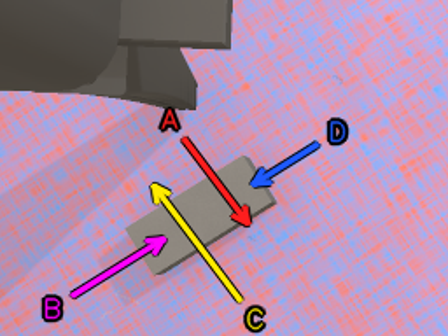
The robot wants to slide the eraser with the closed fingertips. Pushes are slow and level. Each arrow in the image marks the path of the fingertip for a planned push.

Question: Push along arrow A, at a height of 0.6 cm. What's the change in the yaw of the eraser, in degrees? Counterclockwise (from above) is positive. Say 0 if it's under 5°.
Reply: -51
